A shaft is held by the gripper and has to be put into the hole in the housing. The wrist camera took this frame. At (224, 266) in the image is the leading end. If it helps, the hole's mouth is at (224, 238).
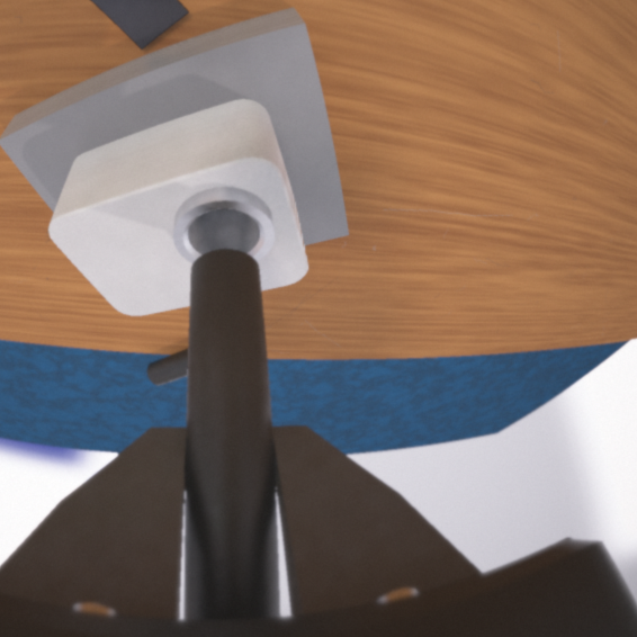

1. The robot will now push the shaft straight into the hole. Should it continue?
Yes. It's lined up and straight, so push it straight in.
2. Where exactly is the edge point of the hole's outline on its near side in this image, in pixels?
(223, 212)
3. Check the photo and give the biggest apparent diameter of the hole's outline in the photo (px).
73
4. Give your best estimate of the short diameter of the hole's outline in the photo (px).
50
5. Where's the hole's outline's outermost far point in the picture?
(224, 262)
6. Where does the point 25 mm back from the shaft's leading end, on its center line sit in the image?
(227, 348)
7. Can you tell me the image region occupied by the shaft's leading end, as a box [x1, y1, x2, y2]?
[197, 248, 252, 282]
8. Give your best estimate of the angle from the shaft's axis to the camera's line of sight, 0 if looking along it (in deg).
52
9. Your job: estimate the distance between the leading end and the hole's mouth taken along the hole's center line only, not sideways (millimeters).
10.5
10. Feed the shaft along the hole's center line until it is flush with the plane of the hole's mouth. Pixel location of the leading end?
(224, 238)
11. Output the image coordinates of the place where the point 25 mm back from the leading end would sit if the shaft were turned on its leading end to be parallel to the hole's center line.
(227, 347)
